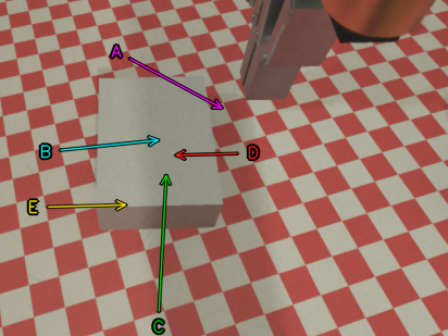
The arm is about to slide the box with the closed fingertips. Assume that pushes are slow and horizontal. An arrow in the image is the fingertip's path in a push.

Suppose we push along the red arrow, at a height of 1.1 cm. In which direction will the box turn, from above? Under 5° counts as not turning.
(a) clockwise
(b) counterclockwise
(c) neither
c
